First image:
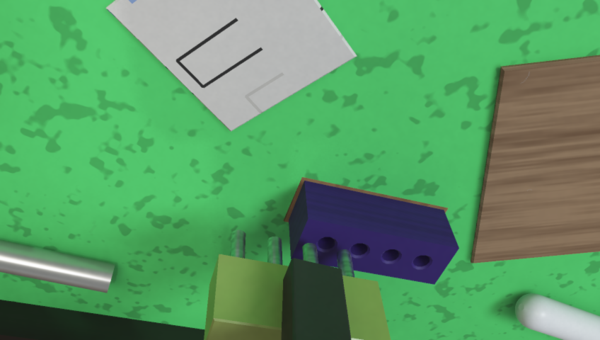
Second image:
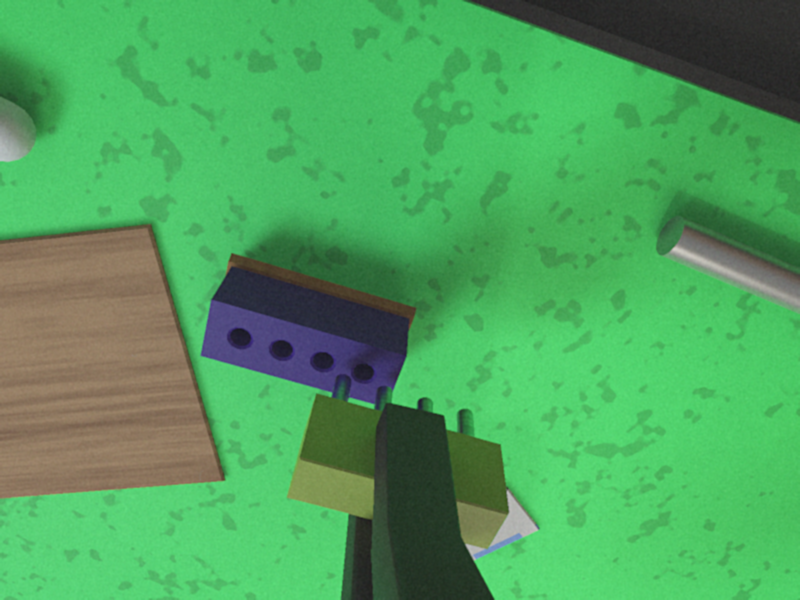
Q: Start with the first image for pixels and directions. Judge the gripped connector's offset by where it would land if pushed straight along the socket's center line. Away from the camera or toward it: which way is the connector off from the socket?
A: toward
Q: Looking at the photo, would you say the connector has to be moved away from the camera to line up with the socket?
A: Yes
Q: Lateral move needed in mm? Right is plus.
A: 18.2 mm
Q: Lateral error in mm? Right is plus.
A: -18.2 mm
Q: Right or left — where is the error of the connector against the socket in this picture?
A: Left
